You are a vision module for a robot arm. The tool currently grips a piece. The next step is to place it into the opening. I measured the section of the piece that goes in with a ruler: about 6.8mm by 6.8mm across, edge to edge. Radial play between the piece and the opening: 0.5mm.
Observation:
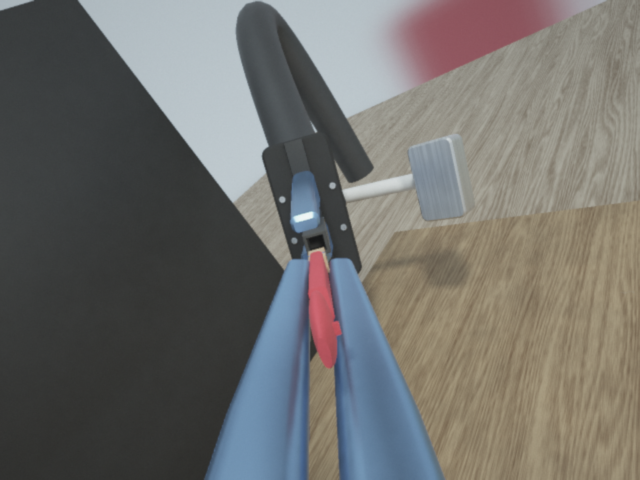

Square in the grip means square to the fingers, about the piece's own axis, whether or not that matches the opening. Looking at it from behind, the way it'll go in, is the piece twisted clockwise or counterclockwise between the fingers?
counterclockwise

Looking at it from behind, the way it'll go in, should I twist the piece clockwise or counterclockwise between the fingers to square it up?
clockwise

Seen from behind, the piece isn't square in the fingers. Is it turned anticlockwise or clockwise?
anticlockwise

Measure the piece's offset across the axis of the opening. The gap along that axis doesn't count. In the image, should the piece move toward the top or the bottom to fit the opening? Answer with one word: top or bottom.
top

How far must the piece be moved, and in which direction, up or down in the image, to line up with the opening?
2.8 mm up

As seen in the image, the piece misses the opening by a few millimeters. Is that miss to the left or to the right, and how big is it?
To the right, 0.8 mm

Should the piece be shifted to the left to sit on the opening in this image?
Yes

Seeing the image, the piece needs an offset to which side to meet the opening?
The left
